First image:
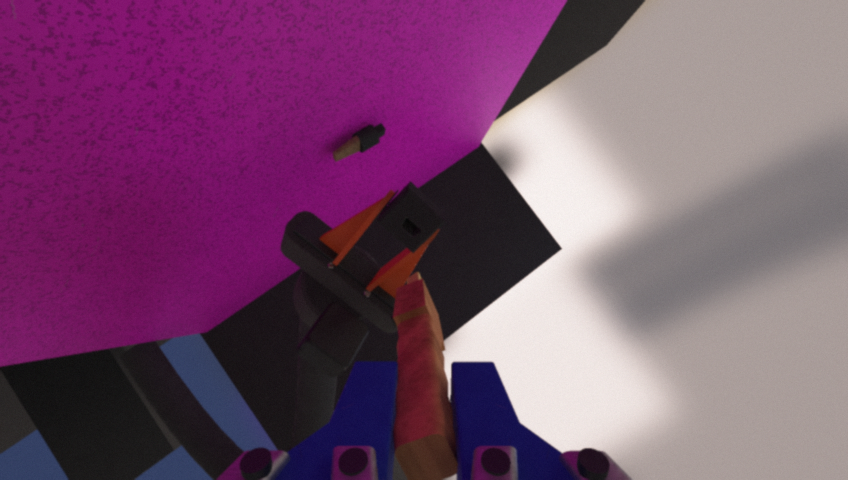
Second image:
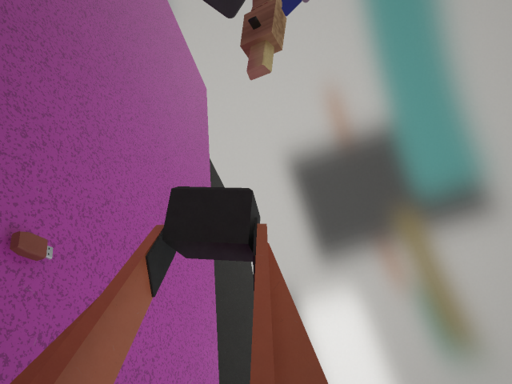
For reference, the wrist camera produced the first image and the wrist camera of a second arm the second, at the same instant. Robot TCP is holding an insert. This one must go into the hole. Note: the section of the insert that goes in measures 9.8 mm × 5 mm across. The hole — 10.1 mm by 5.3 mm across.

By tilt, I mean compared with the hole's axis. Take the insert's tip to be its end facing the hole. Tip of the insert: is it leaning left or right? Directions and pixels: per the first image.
Left.
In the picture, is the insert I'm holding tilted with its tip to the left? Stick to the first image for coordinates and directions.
Yes
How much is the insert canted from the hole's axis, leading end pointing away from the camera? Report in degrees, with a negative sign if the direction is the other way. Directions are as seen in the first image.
3
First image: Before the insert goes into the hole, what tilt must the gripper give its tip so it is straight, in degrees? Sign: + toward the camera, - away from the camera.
+3°
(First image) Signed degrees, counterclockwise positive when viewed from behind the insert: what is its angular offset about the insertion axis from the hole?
-25
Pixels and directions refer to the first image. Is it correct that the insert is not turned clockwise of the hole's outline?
No
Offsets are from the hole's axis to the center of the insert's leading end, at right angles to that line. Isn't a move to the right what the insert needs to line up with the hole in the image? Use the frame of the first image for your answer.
No
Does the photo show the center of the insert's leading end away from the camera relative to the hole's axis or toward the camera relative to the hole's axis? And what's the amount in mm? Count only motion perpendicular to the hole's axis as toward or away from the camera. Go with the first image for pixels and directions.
Away, 4.0 mm
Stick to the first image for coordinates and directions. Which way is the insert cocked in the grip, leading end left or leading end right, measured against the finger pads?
Left
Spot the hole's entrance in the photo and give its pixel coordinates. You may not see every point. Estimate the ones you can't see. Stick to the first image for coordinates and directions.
(410, 227)
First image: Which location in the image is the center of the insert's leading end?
(416, 284)
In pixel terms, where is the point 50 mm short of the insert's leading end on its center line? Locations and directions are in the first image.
(421, 369)
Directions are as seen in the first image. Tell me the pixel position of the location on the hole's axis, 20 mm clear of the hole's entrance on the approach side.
(408, 242)
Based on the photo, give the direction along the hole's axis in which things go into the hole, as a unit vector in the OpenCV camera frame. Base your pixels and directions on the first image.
[0.02, -0.34, 0.94]
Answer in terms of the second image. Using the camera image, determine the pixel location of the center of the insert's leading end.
(257, 72)
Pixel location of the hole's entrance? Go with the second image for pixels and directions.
(224, 197)
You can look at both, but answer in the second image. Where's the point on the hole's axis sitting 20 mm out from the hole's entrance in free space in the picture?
(231, 144)
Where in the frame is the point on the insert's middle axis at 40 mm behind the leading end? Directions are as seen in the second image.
(266, 7)
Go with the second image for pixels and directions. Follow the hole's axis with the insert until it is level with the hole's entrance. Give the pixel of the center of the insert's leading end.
(245, 198)
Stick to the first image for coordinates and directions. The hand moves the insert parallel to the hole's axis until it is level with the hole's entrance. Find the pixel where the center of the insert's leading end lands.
(421, 237)
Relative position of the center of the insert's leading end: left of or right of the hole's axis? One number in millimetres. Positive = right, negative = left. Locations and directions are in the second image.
6.7
